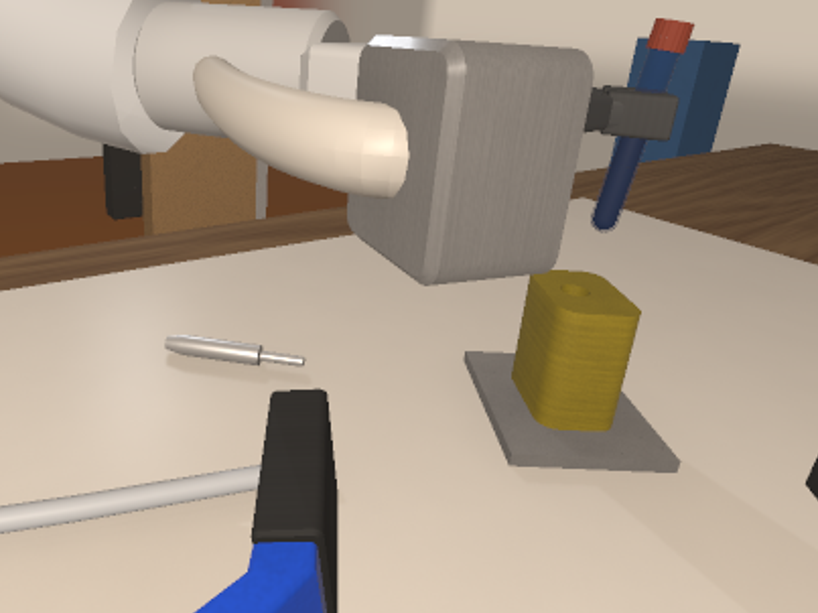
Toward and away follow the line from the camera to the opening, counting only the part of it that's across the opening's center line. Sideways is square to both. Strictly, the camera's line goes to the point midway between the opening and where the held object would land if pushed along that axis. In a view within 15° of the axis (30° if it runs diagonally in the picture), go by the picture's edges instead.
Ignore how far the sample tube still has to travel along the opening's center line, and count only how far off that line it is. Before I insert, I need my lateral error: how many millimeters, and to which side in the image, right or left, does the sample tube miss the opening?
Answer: 3.6 mm, right
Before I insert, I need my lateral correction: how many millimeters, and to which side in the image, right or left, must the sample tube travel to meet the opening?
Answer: 3.6 mm, left
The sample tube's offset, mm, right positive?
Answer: 3.6 mm
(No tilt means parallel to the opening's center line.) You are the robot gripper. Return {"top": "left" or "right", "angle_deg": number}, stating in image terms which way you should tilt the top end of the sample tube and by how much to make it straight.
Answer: {"top": "left", "angle_deg": 6.4}
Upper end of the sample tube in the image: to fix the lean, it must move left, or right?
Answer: left
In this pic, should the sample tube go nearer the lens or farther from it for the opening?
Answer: Farther
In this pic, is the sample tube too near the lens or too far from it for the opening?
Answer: Too near
